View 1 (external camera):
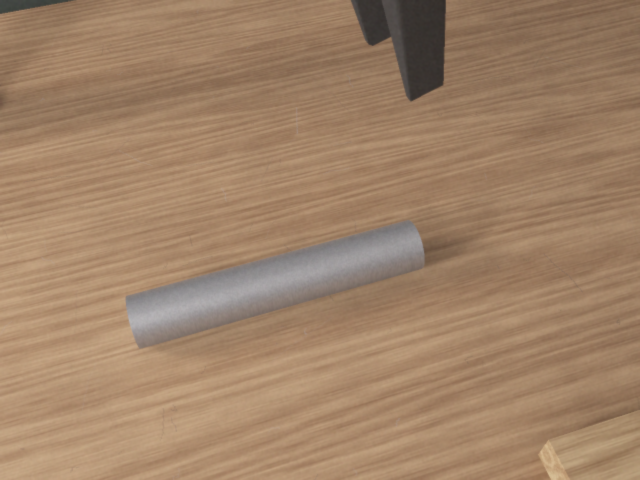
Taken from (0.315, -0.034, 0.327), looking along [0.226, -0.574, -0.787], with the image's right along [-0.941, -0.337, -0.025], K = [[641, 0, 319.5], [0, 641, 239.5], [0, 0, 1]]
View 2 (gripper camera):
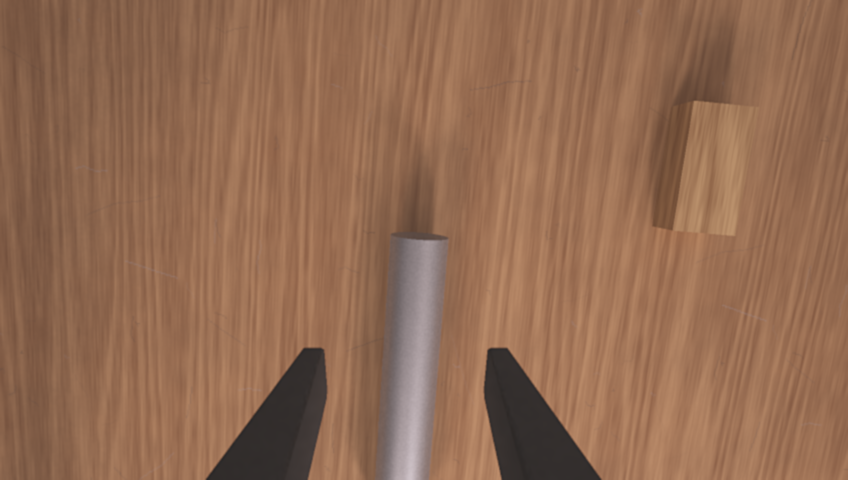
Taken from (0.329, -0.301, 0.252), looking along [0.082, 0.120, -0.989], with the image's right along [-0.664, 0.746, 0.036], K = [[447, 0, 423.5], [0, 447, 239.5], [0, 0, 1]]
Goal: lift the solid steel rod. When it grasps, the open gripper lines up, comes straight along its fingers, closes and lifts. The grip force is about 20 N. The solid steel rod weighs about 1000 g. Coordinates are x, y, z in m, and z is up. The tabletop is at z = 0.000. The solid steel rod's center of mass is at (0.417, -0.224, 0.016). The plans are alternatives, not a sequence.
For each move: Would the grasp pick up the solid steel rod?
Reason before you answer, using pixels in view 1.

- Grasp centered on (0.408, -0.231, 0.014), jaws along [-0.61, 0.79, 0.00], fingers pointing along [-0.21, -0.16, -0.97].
Open fingertips: (287, 252) and (306, 304)
Their height above the table: 0.014 m
Way in: clear.
The fingers overlap it by 0.020 m from their tips.
Width at the pads: 0.030 m
Once gripped, the pads press on it head-on.
Weight: about 1000 g
Center of mass: (279, 281)
The pads can hold that.
Answer: Yes

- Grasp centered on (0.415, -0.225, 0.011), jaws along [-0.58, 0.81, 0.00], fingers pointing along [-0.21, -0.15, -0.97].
Open fingertips: (275, 259) and (291, 311)
Their height above the table: 0.011 m
Way in: clear.
The fingers overlap it by 0.023 m from their tips.
Width at the pads: 0.031 m
Once gripped, the pads press on it head-on.
Weight: about 1000 g
Center of mass: (279, 281)
The pads can hold that.
Answer: Yes

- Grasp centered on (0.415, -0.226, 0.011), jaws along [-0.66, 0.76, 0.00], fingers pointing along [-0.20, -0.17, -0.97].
Open fingertips: (273, 259) and (294, 309)
Their height above the table: 0.011 m
Way in: clear.
The fingers overlap it by 0.023 m from their tips.
Width at the pads: 0.031 m
Once gripped, the pads press on it head-on.
Weight: about 1000 g
Center of mass: (279, 281)
The pads can hold that.
Answer: Yes

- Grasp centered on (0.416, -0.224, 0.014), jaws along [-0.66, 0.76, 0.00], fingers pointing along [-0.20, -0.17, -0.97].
Open fingertips: (269, 259) and (290, 309)
Their height above the table: 0.014 m
Way in: clear.
The fingers overlap it by 0.020 m from their tips.
Width at the pads: 0.031 m
Once gripped, the pads press on it head-on.
Weight: about 1000 g
Center of mass: (279, 281)
The pads can hold that.
Answer: Yes

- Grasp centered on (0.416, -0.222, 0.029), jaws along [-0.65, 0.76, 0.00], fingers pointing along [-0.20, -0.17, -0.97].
Open fingertips: (265, 246) and (287, 298)
Their height above the table: 0.029 m
Way in: clear.
The fingers overlap it by 0.004 m from their tips.
They meet a corner or a slope.
That's too steep for friction to hold.
Answer: No

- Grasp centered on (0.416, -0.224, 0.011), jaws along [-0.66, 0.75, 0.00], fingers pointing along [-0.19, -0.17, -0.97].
Open fingertips: (269, 260) and (291, 311)
Their height above the table: 0.011 m
Way in: clear.
The fingers overlap it by 0.022 m from their tips.
Width at the pads: 0.031 m
Once gripped, the pads press on it head-on.
Weight: about 1000 g
Center of mass: (279, 281)
The pads can hold that.
Answer: Yes
